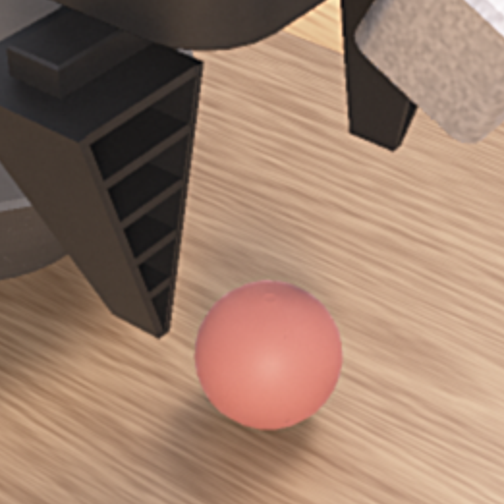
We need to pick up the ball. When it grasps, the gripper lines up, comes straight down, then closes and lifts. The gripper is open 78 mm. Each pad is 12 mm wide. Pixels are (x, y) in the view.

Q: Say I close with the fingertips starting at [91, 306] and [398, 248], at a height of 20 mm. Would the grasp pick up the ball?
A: No
